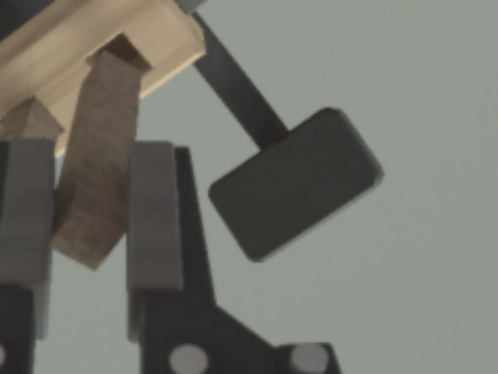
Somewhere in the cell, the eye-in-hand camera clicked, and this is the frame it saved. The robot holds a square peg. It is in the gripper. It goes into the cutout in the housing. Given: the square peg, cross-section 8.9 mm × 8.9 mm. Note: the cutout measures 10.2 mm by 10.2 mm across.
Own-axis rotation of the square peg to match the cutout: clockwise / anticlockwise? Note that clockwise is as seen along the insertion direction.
Clockwise

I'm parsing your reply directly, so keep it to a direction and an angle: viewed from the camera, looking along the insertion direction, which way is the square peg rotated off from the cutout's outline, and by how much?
counterclockwise 20.0°

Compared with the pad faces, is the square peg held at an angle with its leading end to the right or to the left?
Right

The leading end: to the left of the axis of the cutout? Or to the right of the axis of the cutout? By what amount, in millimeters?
Left, 1.0 mm

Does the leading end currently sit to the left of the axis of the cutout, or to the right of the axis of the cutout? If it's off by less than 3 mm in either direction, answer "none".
none

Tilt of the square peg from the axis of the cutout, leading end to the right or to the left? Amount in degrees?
Right, 1.5°

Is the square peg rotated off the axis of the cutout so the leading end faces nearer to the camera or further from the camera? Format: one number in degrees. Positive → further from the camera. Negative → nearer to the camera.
-1.3

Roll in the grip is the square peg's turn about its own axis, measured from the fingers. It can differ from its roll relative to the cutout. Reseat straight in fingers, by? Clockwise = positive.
-29.5°

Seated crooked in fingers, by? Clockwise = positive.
+29.5°
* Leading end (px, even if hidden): (111, 76)
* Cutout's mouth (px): (117, 63)
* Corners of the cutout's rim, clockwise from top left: (83, 59), (121, 32), (152, 67), (114, 95)
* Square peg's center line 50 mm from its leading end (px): (90, 206)
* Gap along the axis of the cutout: 7.3 mm
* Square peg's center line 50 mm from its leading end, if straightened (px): (99, 200)
